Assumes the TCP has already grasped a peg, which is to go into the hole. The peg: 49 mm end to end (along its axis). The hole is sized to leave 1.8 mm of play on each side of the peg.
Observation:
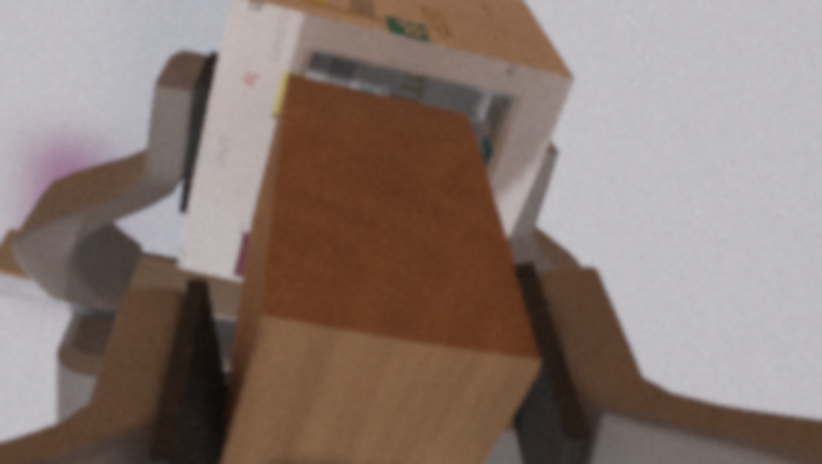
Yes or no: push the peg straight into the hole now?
No. Shift the peg 0.46 cm right. Then push it straight in.

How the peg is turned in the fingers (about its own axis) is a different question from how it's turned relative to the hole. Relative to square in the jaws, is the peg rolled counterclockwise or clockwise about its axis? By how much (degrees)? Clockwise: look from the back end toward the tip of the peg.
17° clockwise

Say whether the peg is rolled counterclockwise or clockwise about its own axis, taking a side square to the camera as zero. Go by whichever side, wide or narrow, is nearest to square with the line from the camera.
clockwise

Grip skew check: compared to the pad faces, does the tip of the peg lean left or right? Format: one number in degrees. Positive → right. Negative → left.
0
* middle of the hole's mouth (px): x=386, y=167
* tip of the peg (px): x=355, y=171
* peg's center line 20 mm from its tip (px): x=359, y=254
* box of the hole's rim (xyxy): [266, 54, 515, 263]
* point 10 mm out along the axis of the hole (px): x=390, y=205
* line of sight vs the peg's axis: 32°
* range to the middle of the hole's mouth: 11.7 cm

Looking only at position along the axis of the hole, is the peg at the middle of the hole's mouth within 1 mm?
yes
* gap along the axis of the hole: 0.02 cm
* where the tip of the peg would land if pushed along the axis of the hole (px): x=355, y=170
